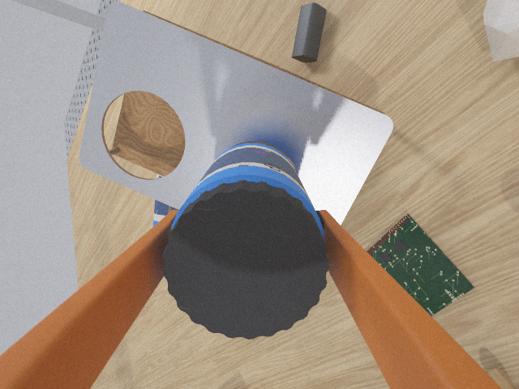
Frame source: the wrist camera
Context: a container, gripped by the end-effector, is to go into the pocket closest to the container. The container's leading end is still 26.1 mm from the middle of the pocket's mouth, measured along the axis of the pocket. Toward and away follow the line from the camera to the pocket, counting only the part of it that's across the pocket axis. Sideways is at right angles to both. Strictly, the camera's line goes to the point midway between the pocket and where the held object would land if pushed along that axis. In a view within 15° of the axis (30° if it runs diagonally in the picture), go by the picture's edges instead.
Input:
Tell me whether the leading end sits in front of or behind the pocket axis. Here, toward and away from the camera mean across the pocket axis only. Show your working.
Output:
Leading end at (252, 189), pocket at (254, 185)
Gap along the axis ≈ 26.1 mm
Pushed straight in, it lands at (258, 178)
Its miss has a component of 8.5 px toward the viewer
Scale that way ≈ 1.3 px/mm
Offset = 8.5 / 1.3 = 6.5 mm
Answer: in front
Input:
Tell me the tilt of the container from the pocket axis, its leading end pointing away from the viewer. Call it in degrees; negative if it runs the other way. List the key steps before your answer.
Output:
If it were straight, the container would be seen about 21° from end-on
It's seen about 15° from end-on
Its rear end leans 21 - 15 = 6° toward the viewer, so its leading end points away from the viewer
Answer: +6
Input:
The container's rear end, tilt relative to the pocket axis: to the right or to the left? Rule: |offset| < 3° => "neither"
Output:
right
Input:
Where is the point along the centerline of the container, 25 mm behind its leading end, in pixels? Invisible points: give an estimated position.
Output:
(251, 200)
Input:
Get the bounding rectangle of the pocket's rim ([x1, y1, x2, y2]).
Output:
[211, 141, 299, 226]
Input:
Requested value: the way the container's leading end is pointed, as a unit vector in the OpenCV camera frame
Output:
[0.00, -0.28, 0.96]
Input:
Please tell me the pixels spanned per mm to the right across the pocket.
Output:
1.4
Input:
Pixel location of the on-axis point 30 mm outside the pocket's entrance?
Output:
(246, 199)
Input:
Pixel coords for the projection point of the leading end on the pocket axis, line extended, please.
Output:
(247, 197)
